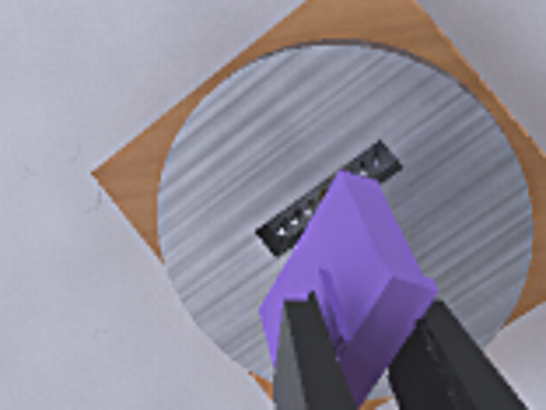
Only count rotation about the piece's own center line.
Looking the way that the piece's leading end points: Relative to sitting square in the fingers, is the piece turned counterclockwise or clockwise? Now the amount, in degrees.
20° clockwise
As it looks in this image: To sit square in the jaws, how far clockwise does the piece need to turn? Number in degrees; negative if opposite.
-20
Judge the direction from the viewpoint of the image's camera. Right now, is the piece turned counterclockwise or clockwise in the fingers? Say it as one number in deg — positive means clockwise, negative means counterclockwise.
+20
